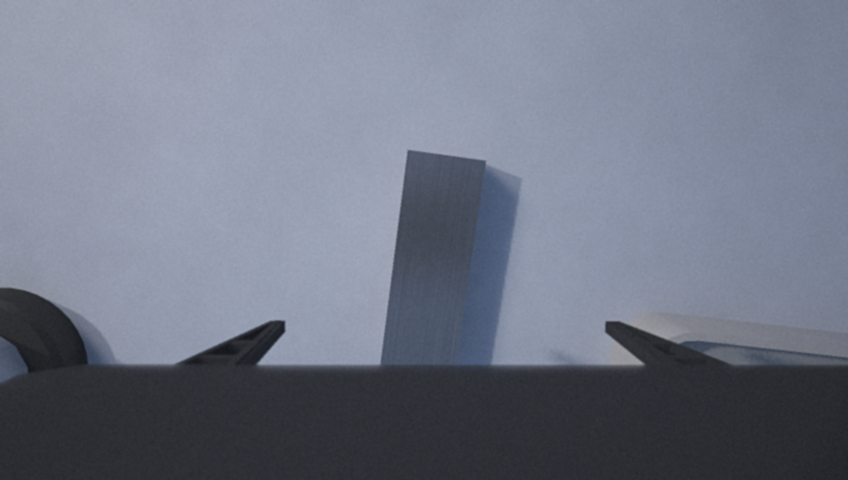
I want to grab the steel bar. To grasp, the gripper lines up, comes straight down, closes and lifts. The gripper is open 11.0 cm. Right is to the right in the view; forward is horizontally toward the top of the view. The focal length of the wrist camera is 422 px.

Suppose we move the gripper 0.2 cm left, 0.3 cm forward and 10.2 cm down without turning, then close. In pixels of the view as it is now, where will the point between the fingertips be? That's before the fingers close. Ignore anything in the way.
(430, 261)

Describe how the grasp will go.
It's held firmly, and lifts cleanly.

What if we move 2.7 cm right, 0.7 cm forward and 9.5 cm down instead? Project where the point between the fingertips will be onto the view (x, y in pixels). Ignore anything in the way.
(482, 256)

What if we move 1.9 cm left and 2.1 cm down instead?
(393, 308)

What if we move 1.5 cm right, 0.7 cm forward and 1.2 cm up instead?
(495, 316)

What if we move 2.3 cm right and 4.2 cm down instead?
(491, 293)

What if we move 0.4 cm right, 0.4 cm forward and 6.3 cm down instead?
(445, 275)

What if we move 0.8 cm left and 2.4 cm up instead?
(423, 355)

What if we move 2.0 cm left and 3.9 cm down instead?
(394, 295)
